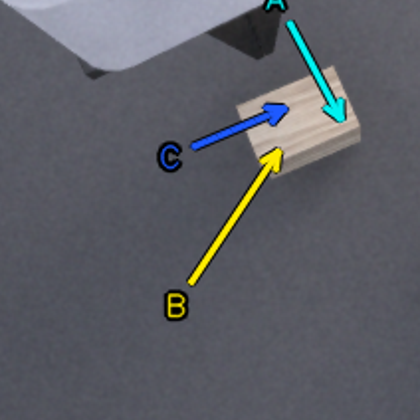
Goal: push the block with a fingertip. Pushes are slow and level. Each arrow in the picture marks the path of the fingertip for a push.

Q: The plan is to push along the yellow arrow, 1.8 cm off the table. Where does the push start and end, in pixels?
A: From (191, 282) to (278, 152)

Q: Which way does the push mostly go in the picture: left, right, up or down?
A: up

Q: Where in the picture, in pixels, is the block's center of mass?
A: (301, 124)

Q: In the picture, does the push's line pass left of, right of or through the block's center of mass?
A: Through it

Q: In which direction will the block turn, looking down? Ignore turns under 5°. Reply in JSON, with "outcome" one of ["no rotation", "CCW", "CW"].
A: {"outcome": "no rotation"}
